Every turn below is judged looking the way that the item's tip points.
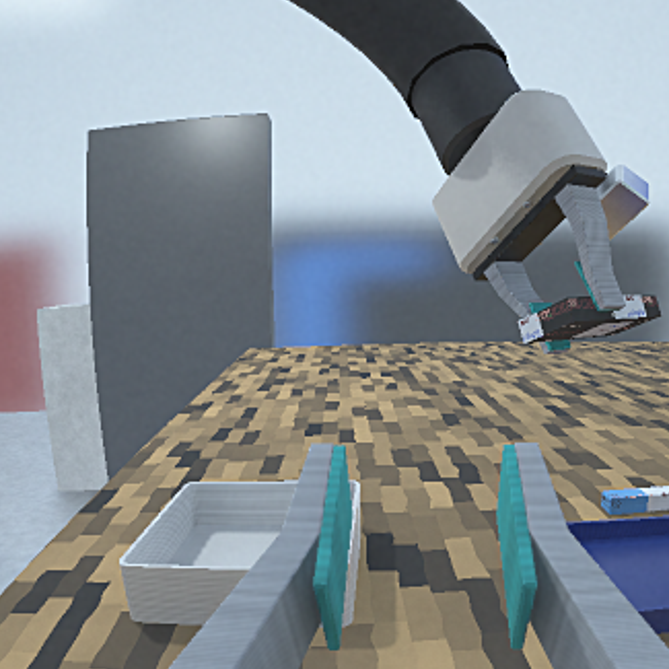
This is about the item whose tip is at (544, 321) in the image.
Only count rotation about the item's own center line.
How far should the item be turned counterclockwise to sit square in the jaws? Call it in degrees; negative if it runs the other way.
-12

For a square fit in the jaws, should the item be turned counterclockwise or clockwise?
clockwise
